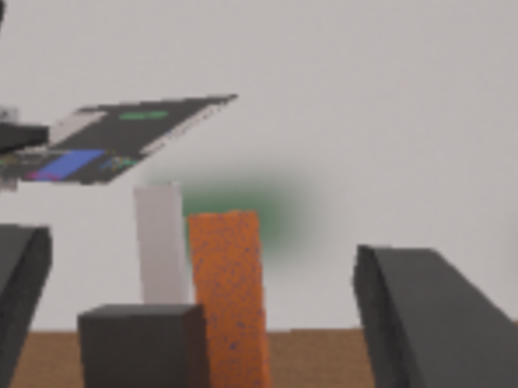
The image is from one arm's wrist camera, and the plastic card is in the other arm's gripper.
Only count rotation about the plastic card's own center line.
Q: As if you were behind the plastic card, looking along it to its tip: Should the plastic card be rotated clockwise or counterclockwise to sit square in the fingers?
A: counterclockwise

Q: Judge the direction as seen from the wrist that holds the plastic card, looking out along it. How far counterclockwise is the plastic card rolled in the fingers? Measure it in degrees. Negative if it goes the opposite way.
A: -30

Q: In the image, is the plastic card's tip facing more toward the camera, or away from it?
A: toward
